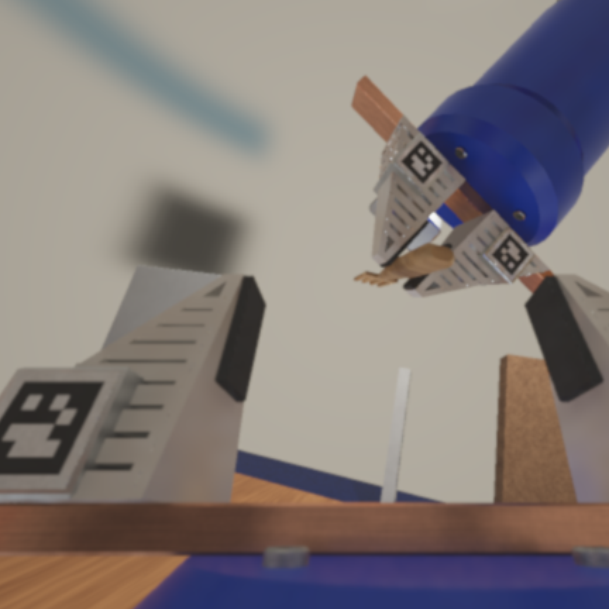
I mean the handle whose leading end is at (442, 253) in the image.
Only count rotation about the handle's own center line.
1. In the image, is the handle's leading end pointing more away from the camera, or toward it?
toward

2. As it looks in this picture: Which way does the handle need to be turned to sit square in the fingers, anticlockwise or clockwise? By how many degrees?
29 degrees clockwise
